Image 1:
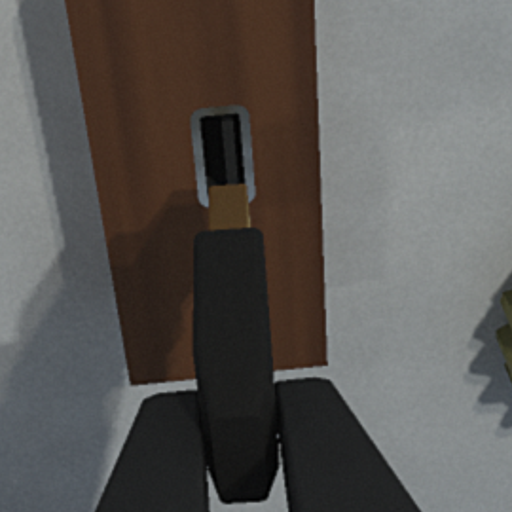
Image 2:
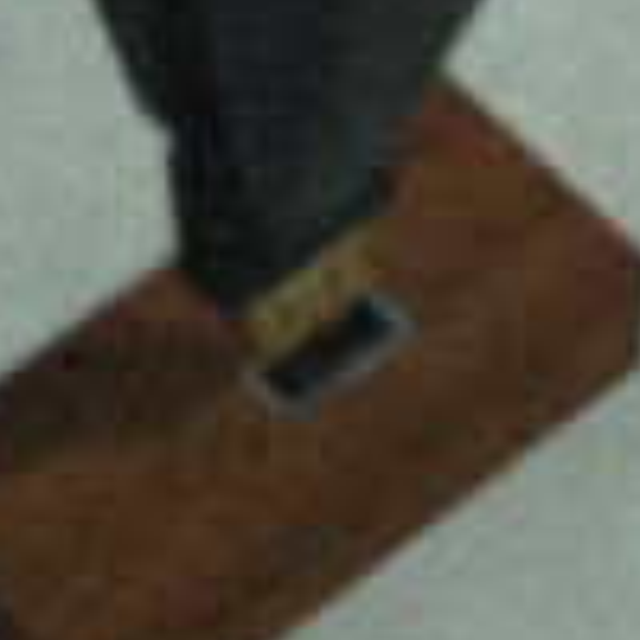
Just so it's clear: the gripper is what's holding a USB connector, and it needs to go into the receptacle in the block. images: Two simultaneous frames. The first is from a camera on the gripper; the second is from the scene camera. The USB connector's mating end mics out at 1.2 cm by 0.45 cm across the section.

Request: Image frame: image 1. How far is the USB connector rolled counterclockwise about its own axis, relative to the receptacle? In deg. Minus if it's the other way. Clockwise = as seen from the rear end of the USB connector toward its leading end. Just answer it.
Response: 0
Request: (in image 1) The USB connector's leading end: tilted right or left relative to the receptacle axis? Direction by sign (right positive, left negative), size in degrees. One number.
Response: 3
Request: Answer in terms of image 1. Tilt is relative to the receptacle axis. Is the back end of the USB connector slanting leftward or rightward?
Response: It slants leftward.
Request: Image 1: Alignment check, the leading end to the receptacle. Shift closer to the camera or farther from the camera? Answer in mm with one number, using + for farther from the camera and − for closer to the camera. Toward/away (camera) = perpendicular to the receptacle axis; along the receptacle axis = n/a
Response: -3.7
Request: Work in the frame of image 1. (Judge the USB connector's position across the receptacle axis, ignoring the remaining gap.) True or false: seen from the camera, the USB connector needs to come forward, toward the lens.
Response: True
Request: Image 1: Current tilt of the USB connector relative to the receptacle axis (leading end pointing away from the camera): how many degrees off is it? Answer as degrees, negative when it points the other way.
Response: -2
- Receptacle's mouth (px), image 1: (223, 157)
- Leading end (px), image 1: (231, 224)
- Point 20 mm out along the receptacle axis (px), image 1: (234, 254)
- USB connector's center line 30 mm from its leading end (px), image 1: (238, 420)
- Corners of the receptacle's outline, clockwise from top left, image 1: (199, 116), (239, 112), (246, 196), (207, 200)
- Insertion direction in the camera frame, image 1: [-0.07, -0.51, 0.86]
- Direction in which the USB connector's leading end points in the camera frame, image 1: [-0.03, -0.55, 0.83]
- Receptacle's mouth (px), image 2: (326, 350)
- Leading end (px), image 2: (296, 316)
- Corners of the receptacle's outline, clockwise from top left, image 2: (252, 372), (361, 293), (399, 329), (291, 409)
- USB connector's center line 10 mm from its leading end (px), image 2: (289, 249)
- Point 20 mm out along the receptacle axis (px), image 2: (330, 219)
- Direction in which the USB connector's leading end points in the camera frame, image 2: [0.05, 0.58, 0.82]
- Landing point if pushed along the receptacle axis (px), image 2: (295, 375)
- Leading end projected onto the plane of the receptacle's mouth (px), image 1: (226, 182)
